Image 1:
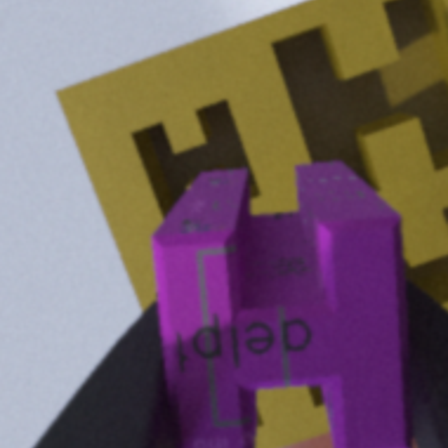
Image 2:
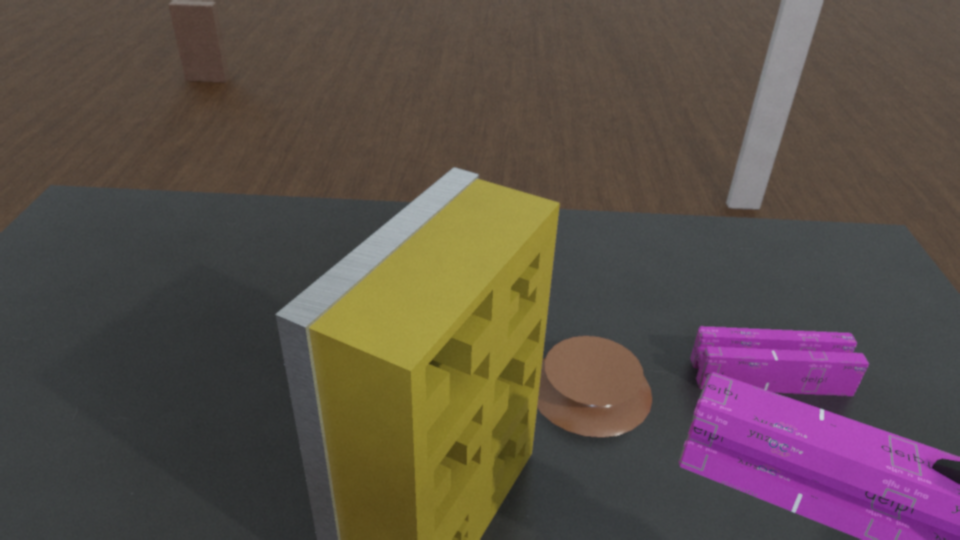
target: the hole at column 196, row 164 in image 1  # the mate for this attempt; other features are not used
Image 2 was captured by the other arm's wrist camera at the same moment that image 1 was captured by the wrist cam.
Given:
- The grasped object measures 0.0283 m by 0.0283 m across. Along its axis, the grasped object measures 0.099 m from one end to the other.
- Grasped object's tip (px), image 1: [276, 235]
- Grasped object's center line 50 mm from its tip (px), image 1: [280, 276]
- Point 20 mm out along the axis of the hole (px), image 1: [191, 171]
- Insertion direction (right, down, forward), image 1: [-0.03, -0.24, 0.97]
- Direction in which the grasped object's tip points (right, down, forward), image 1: [-0.03, -0.22, 0.97]
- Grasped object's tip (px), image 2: [693, 417]
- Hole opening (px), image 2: [523, 295]
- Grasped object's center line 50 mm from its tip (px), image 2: [830, 468]
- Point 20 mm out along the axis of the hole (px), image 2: [567, 310]
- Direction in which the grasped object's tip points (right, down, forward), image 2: [-0.89, -0.30, 0.35]
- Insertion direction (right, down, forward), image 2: [-0.88, -0.30, 0.37]
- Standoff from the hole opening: 81 mm
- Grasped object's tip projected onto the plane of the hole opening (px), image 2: [506, 345]
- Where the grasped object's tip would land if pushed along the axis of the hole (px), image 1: [272, 191]

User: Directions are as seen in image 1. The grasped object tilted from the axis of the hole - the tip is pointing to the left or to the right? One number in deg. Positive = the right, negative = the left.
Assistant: 0

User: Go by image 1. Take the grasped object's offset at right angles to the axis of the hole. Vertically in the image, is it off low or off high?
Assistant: Low

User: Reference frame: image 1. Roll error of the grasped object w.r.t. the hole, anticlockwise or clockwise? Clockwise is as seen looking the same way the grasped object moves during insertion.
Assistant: Clockwise

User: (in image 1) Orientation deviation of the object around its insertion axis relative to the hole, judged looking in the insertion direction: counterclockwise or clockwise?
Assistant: clockwise

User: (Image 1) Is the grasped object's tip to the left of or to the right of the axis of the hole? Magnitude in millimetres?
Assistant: Right, 21 mm

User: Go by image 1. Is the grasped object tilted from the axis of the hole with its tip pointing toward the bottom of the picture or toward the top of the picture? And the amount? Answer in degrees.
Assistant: Down, 1°

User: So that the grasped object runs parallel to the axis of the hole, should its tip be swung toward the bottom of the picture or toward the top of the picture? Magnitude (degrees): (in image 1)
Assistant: Up, 1°
